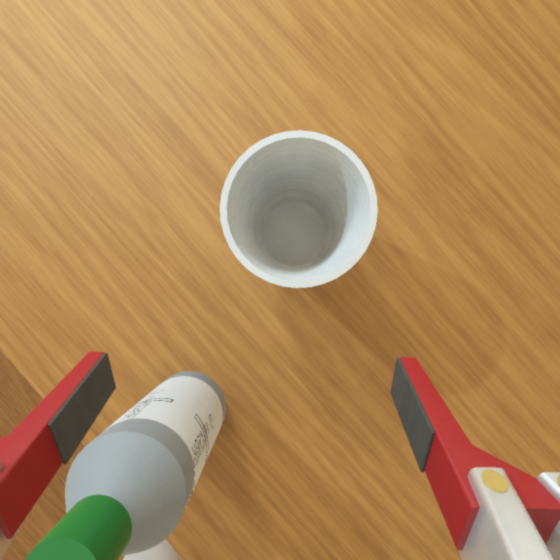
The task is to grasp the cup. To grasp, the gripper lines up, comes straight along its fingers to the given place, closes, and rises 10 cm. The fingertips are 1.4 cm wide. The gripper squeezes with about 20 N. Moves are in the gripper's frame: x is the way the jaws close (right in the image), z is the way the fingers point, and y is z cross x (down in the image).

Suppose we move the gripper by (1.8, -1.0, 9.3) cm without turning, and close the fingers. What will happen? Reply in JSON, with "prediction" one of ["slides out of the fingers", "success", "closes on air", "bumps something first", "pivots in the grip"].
{"prediction": "success"}

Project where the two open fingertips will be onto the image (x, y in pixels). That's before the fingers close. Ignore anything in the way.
(218, 246) and (380, 248)

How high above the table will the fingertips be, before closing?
8.7 cm

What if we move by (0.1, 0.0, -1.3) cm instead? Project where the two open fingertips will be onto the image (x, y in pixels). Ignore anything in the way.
(94, 400) and (410, 407)

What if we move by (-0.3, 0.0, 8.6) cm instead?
(178, 267) and (342, 269)
